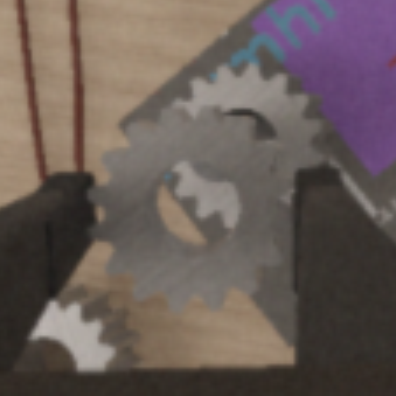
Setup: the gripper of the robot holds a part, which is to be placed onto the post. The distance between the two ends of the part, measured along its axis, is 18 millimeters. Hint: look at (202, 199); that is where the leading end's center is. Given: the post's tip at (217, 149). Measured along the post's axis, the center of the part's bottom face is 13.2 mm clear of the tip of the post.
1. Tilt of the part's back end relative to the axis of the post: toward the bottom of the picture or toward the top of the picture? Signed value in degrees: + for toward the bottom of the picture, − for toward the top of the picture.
2.6
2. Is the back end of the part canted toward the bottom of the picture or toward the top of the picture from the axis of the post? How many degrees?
2.6° down
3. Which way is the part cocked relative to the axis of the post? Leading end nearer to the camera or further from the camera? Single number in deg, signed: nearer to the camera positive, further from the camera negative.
-10.3
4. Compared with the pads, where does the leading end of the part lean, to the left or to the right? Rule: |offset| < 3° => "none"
none
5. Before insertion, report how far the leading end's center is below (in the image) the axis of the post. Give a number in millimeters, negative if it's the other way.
8.9
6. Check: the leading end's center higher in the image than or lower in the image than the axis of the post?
lower
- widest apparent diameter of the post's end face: 66 px
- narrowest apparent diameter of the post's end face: 64 px
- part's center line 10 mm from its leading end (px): (196, 204)
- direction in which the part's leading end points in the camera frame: [-0.04, 0.04, 1.00]
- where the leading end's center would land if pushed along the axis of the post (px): (220, 194)
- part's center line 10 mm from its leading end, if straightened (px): (186, 204)
